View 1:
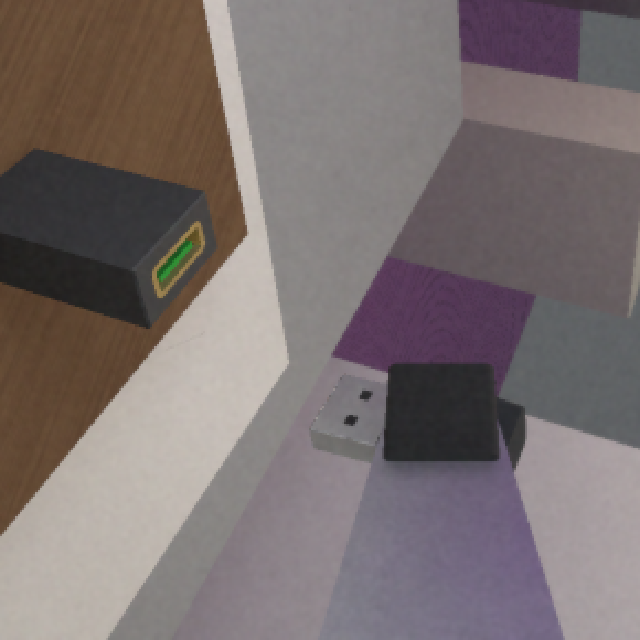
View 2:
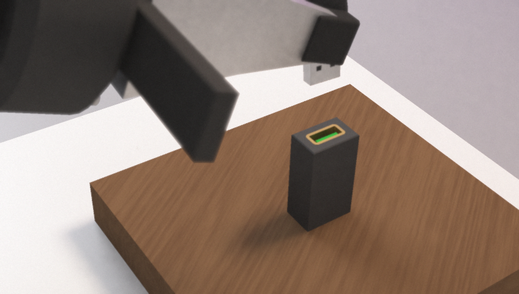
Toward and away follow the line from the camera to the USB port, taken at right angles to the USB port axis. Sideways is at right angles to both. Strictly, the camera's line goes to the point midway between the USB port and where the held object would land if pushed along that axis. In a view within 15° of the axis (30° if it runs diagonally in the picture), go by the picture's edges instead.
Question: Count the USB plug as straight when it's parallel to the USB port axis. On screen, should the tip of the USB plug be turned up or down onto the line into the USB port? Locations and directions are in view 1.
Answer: up

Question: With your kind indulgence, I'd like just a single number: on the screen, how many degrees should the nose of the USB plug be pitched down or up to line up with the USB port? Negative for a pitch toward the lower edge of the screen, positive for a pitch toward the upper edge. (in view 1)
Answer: +4°

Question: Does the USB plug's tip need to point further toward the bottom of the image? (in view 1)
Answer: No

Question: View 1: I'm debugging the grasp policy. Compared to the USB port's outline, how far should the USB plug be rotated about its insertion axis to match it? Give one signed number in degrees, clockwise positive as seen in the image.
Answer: -4°

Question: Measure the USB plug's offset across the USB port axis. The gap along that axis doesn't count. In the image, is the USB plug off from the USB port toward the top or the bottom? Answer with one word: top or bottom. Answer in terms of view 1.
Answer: bottom

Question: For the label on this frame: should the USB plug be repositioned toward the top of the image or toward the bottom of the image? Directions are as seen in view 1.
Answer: Top

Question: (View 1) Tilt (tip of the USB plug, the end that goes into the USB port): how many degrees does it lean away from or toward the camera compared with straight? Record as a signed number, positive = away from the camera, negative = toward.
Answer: 5°

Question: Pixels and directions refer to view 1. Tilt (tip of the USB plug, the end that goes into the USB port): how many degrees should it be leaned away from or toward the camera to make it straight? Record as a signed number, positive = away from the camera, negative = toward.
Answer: -5°

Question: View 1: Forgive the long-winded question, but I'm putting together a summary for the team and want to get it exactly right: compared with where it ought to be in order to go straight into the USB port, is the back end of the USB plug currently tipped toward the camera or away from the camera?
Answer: Toward
